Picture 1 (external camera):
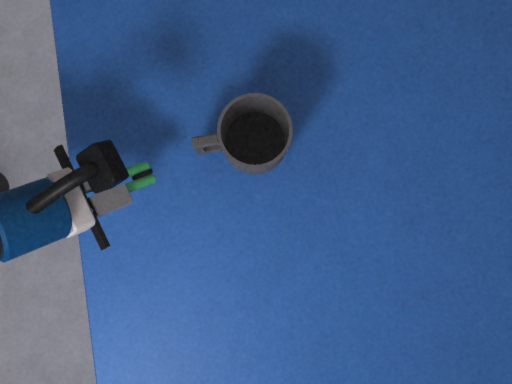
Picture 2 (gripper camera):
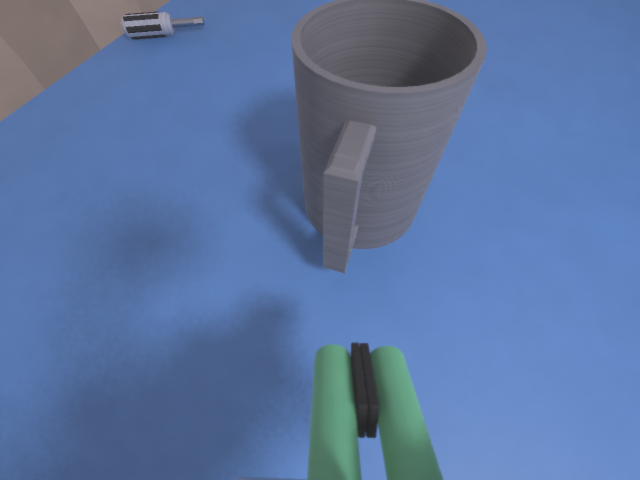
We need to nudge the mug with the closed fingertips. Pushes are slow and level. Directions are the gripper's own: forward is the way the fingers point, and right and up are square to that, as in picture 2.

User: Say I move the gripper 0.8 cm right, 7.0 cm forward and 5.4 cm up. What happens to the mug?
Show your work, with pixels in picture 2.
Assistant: The push goes from (358, 355) to (370, 145).
In picture 2, it goes mostly up.
The center of mass is at (365, 157). Projected to the push's height, it's at (372, 113).
The push's line passes through the center of mass.
Pushing up, through the center of mass, slides it with almost no turn.
Answer: It slides along with almost no turn.

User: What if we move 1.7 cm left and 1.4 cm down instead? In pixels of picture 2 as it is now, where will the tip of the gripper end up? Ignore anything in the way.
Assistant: (300, 391)

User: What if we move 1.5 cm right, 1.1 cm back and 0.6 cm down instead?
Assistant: (418, 404)

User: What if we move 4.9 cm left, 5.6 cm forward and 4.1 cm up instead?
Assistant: (233, 178)
